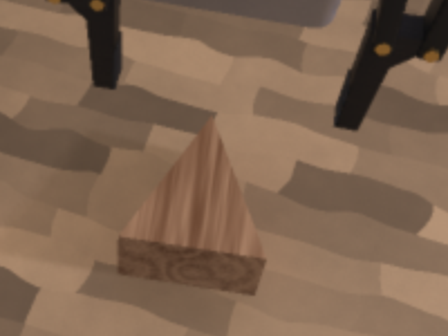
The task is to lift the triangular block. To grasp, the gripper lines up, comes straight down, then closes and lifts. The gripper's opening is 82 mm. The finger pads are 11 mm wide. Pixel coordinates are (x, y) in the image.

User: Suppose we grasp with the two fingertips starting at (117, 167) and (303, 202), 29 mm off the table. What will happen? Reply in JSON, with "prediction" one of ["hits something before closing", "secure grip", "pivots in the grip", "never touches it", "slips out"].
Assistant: {"prediction": "secure grip"}
